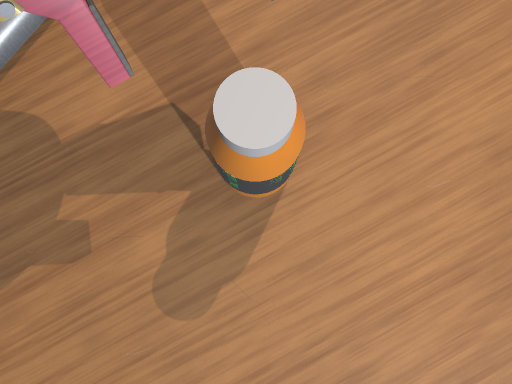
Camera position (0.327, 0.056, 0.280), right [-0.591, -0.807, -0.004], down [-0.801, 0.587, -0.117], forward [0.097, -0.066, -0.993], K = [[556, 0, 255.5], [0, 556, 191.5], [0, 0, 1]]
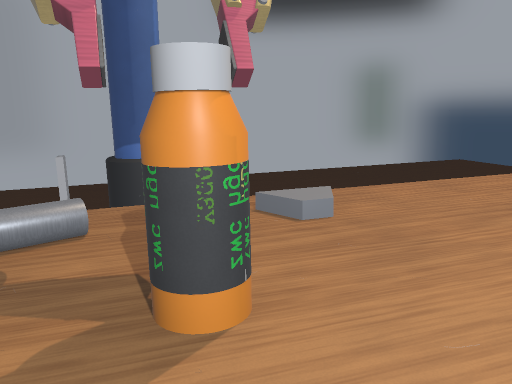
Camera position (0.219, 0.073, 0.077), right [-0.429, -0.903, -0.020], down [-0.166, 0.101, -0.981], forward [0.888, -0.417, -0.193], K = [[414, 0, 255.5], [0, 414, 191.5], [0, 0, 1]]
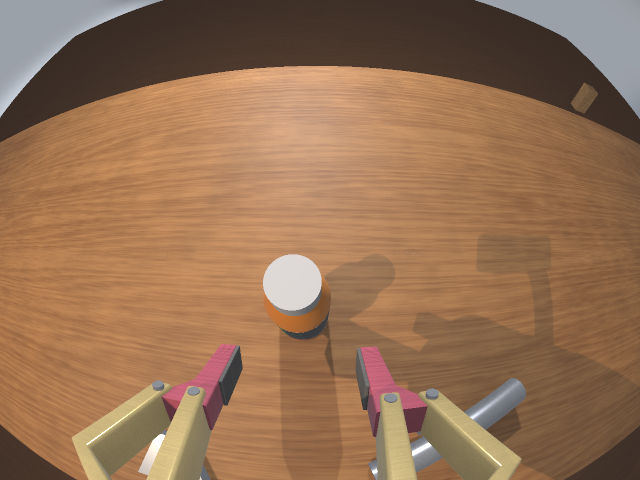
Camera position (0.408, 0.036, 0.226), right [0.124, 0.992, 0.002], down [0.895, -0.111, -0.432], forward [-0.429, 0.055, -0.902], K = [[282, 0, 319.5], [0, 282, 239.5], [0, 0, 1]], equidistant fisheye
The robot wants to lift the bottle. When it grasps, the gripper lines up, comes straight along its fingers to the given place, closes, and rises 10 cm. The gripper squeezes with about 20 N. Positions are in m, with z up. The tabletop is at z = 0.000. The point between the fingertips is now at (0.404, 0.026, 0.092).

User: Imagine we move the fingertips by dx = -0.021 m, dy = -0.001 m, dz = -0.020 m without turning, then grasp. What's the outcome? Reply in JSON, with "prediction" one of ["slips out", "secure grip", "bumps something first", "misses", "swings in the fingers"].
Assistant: {"prediction": "slips out"}

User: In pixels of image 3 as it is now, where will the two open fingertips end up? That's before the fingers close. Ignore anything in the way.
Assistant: (247, 322) and (344, 323)

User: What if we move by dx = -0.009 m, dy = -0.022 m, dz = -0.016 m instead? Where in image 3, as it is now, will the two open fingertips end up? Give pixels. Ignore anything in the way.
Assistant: (210, 343) and (308, 348)

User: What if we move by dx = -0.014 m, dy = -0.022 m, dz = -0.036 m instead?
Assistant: (221, 338) and (308, 342)
